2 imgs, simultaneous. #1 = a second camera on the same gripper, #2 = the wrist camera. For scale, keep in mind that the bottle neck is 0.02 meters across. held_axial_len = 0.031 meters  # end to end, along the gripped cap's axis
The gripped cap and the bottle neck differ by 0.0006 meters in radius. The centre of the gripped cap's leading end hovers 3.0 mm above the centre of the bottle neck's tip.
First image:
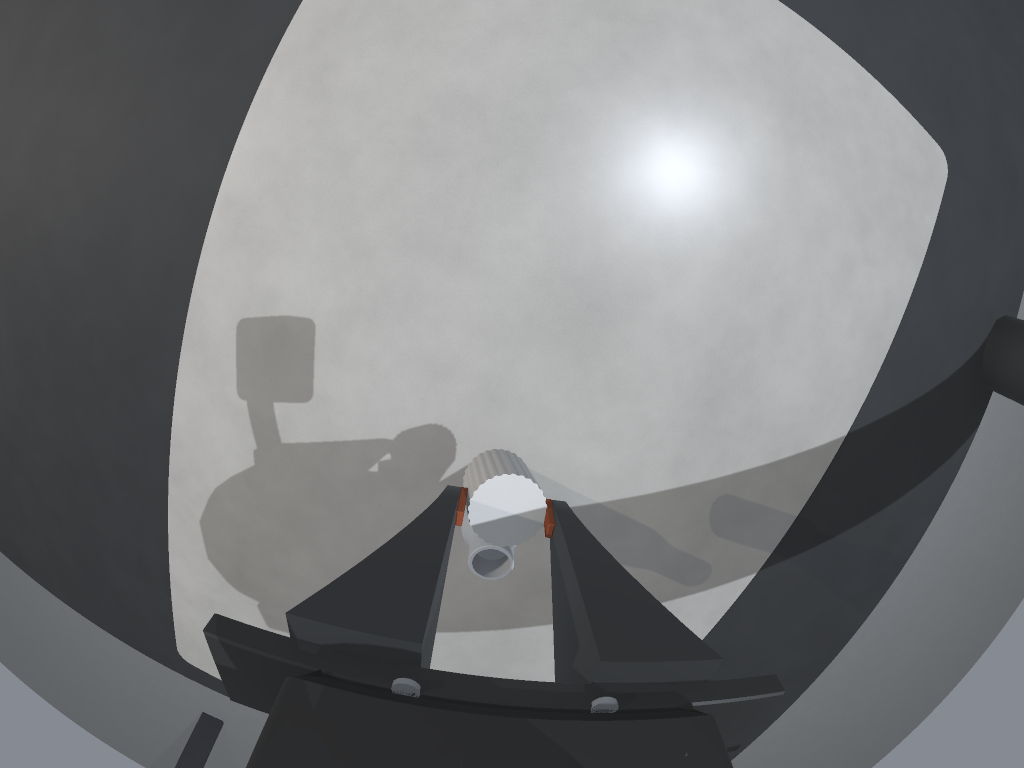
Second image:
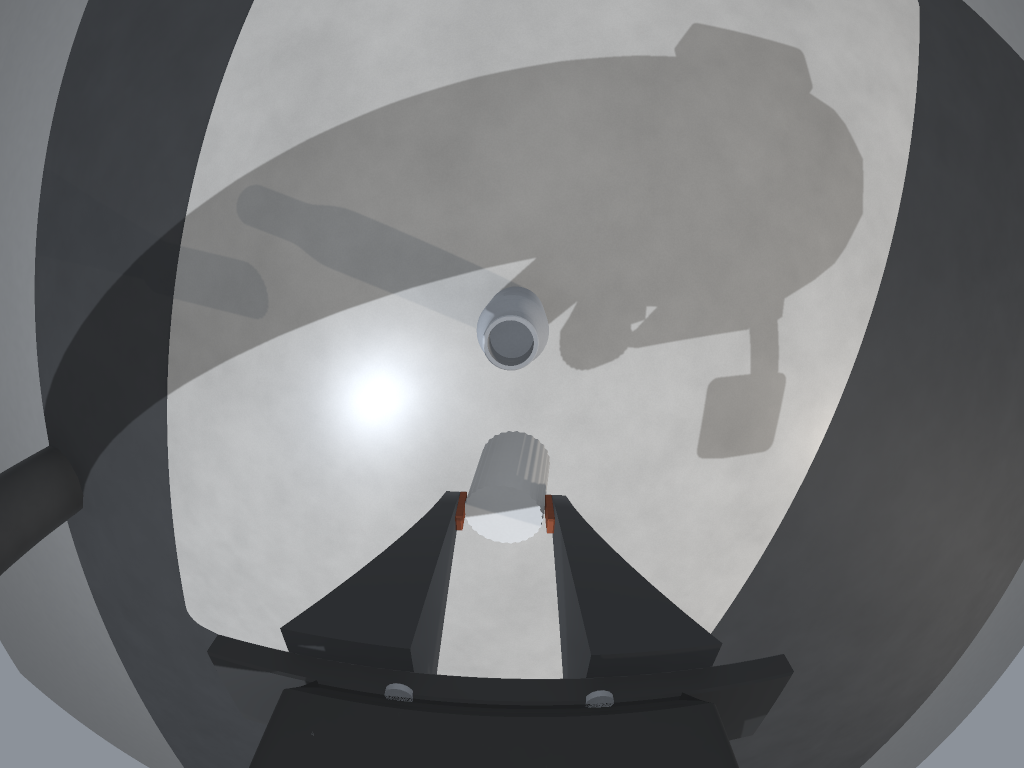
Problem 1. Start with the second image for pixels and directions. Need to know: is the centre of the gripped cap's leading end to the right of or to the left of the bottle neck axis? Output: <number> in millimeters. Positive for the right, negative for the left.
5.6

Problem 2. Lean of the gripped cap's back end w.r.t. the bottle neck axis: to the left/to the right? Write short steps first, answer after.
Leading end at (515, 459)
30 mm back along its center line: (503, 514)
If it were straight, that would be at (513, 499)
The difference has a component of 8.7 px to the left
At about 3.14 px/mm, that's 8.7 / 3.14 = 2.8 mm
Its back end leans asin(2.8 / 30) = 5° that way, so its leading end points to the right
So: Left

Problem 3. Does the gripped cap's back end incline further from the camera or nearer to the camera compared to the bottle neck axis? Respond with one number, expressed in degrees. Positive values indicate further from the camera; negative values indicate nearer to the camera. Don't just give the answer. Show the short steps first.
If it were straight, the gripped cap would be seen about 25° from end-on
It's seen about 37° from end-on
Its back end leans 37 - 25 = 12° further from the camera, so its leading end points nearer to the camera
So: 12

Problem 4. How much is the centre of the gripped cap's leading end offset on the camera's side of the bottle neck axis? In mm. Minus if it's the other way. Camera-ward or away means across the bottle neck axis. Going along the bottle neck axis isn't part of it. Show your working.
The second image: leading end at (515, 459), bottle neck at (510, 343)
The first image: leading end at (496, 480), bottle neck at (491, 563)
Let g be the gap along the axis, d the offset away from the second image's camera, and s the offset to the right in the second image
s ≈ 5.6 mm
In the second image it looks 42.2 mm out along the axis: 0.19 g + 0.98 d - 0.09 s = 42.2
In the first image it looks -31.7 mm out along the axis: 0.63 g - 0.76 d - 0.12 s = -31.7
Solving: g = 2.7 mm, d = 43.1 mm
So: -43.1
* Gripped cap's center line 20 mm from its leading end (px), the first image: (503, 499)
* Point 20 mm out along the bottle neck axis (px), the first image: (490, 594)
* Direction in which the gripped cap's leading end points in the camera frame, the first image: [-0.15, -0.13, 0.98]
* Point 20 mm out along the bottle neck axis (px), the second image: (508, 355)
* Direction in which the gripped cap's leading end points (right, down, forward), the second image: [0.13, -0.46, 0.88]
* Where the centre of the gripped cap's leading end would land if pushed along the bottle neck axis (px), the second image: (515, 456)
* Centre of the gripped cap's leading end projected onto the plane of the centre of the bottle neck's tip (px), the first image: (496, 477)

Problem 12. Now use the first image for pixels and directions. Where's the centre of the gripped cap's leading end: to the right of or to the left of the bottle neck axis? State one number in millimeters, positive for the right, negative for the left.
1.2

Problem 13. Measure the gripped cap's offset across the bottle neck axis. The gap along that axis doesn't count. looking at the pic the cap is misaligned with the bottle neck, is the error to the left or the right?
to the right
